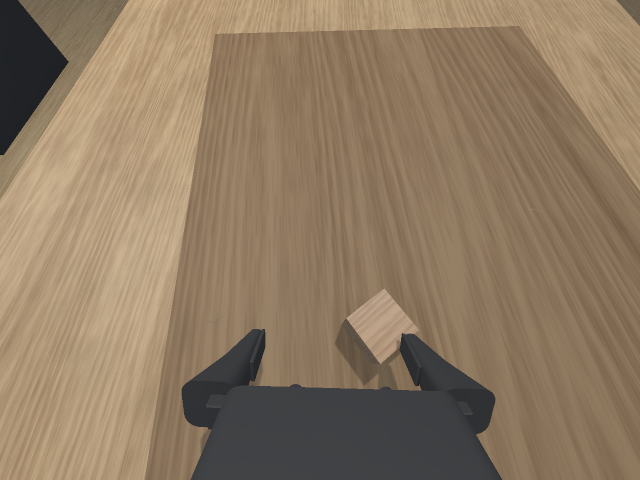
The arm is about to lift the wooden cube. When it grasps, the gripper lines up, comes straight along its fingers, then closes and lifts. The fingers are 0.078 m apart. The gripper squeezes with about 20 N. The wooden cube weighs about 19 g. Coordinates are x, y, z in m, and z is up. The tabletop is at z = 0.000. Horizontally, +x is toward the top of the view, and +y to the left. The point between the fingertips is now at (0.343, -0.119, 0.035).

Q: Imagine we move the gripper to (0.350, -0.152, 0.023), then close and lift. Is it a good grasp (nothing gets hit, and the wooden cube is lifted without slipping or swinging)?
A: Yes
